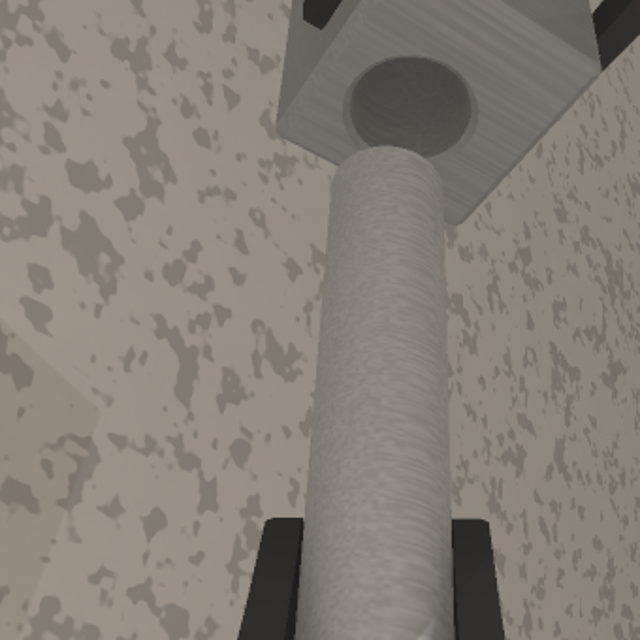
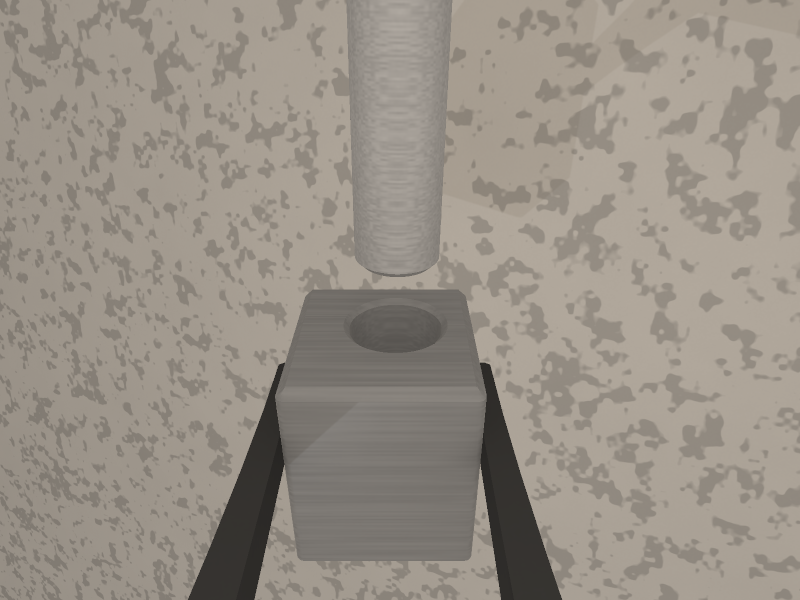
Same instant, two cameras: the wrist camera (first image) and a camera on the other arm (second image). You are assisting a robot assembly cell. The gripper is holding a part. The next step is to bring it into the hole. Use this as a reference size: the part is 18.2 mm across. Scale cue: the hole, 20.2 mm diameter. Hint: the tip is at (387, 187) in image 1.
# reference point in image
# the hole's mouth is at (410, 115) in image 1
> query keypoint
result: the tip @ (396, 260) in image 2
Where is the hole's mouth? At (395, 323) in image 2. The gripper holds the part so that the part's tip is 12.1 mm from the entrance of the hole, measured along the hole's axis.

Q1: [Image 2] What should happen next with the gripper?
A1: Move the part 6 mm to the near side. Then guide it straight in.
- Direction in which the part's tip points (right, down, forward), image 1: [-0.01, -0.78, 0.63]
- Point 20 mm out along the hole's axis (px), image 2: (395, 237)
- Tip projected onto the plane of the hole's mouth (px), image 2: (397, 308)
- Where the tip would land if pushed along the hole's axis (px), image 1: (388, 140)
